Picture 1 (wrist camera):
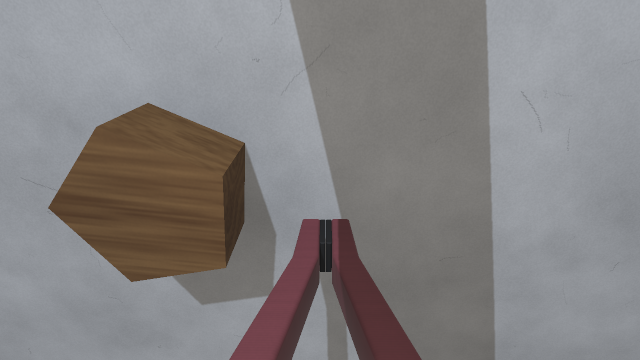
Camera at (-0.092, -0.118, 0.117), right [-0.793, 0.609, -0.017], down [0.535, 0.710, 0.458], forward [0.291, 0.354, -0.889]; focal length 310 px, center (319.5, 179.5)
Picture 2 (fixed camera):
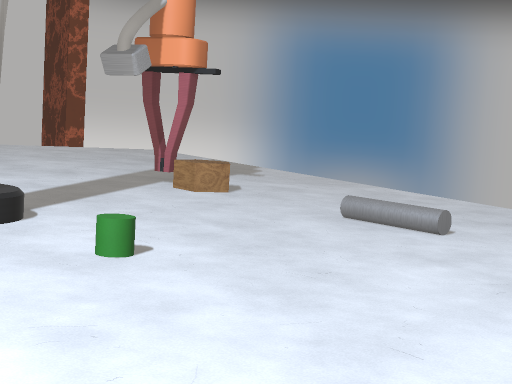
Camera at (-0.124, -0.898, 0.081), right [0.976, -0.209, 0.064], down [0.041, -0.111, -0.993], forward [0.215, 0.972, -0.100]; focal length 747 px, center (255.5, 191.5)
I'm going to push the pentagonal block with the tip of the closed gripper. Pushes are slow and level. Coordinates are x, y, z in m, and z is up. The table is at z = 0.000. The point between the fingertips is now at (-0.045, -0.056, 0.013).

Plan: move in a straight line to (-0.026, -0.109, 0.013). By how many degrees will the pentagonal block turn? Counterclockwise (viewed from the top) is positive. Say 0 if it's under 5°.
23
